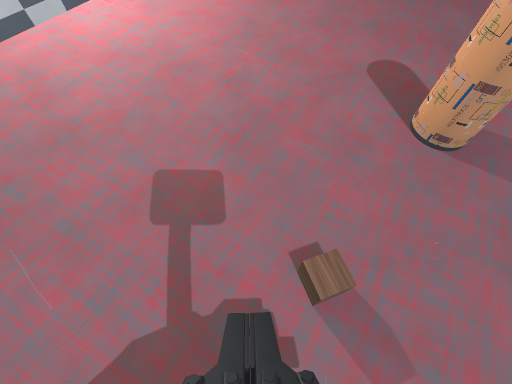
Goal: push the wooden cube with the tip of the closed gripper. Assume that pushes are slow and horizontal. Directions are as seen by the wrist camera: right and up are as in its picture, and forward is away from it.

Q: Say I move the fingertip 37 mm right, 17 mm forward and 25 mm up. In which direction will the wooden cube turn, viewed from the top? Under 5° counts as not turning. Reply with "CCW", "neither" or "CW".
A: CW

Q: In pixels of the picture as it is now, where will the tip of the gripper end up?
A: (307, 267)
